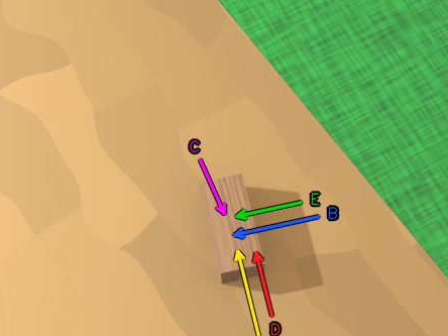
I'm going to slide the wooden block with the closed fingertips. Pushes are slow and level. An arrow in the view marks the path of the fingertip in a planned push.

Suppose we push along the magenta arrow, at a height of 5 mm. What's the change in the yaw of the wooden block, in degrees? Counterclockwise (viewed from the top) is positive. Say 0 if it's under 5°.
0

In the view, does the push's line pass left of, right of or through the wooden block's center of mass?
Through it

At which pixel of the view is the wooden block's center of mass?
(231, 228)

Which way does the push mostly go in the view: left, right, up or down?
down

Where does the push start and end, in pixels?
From (200, 160) to (224, 213)
